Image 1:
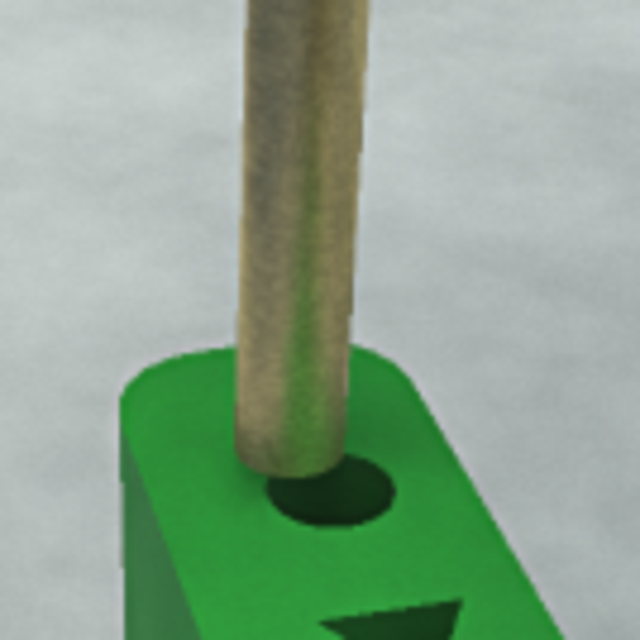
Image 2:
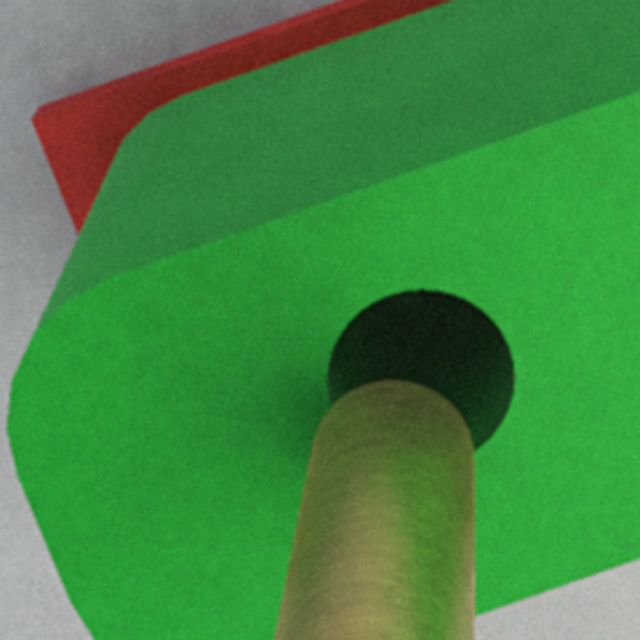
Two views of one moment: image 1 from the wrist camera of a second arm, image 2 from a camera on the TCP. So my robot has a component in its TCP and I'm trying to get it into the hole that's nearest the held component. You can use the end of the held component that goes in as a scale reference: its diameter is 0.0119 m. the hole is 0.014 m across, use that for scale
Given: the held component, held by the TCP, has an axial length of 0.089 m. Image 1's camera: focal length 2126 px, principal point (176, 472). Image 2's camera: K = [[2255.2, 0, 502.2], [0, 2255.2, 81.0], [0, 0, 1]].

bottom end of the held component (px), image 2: (392, 457)
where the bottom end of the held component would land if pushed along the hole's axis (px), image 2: (392, 440)
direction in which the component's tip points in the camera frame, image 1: [-0.01, 0.84, 0.54]
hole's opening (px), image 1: (330, 489)
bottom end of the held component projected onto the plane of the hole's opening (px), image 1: (288, 475)
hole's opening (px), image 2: (421, 379)
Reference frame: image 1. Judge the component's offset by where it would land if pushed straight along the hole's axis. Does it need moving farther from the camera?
No.
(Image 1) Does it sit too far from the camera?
Yes.
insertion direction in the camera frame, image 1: [0.01, 0.82, 0.58]
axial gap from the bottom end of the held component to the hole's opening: 3.7 mm
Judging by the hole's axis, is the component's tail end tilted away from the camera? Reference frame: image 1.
yes
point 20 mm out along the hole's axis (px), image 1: (337, 330)
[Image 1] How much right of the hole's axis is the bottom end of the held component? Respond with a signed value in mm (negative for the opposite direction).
-4.6
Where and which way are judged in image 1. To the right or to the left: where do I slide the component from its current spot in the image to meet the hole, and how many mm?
To the right, 4.6 mm
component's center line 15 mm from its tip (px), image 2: (385, 538)
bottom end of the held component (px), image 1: (289, 447)
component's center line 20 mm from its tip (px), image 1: (296, 281)
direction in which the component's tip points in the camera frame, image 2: [-0.01, -0.19, 0.98]
